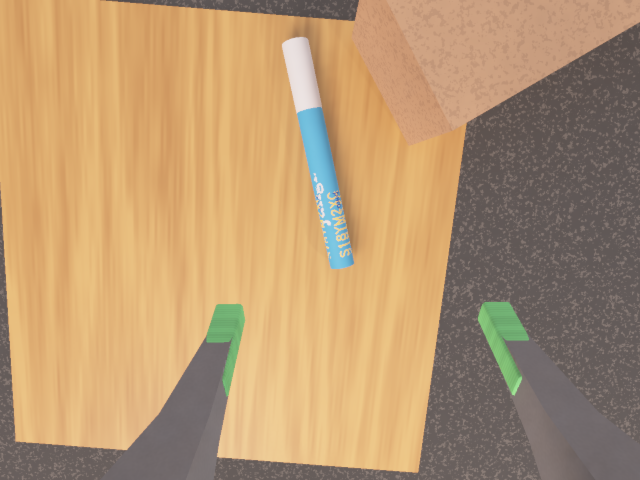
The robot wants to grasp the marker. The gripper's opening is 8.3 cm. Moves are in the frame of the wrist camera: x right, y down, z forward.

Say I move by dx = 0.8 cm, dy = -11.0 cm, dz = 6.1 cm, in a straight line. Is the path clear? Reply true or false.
false

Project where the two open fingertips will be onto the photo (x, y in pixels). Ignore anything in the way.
(283, 75) and (445, 73)

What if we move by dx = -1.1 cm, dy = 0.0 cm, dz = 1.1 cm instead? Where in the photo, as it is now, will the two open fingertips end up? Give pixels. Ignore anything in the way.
(221, 306) and (439, 305)

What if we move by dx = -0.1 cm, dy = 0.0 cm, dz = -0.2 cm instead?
(240, 313) and (479, 311)

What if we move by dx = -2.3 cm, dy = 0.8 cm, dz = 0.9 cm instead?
(187, 328) and (407, 326)
